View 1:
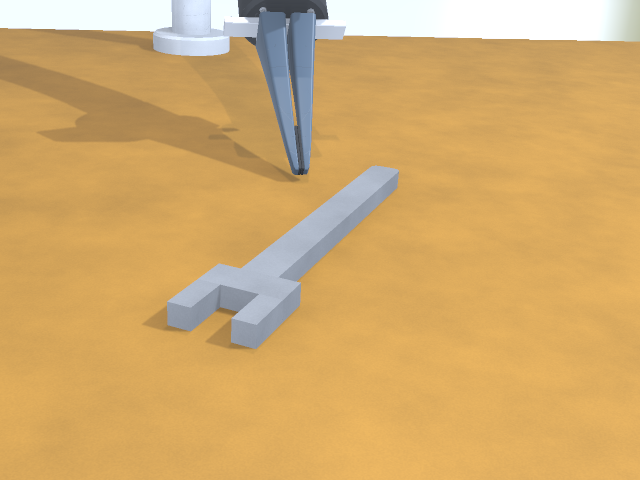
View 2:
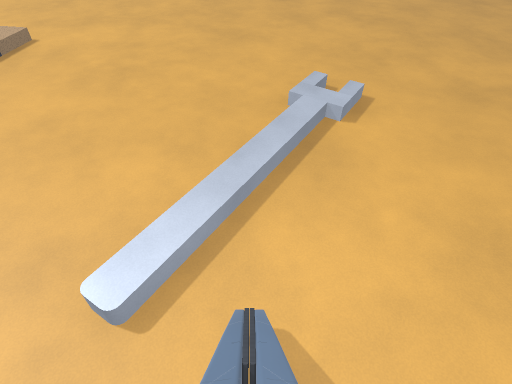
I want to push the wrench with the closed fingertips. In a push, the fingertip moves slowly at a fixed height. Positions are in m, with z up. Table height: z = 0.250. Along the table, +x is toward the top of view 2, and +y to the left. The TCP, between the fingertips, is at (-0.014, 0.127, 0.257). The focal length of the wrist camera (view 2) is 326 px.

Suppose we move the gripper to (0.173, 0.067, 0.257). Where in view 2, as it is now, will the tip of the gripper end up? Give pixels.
(330, 88)

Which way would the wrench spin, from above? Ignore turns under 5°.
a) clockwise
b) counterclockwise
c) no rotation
b

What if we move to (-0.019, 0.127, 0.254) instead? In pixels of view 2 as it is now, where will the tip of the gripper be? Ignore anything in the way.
(249, 337)
